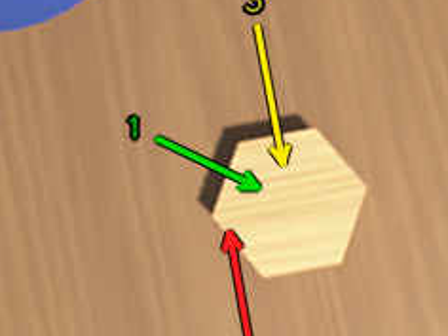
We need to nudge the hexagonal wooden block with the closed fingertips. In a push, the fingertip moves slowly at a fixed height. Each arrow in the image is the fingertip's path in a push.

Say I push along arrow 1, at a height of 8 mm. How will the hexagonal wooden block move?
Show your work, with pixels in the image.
The push goes from (158, 139) to (257, 187).
In the image, it goes mostly right.
The center of mass is at (290, 204).
The push's line passes through the center of mass.
Pushing right, through the center of mass, slides it with almost no turn.
Answer: It slides along with almost no turn.
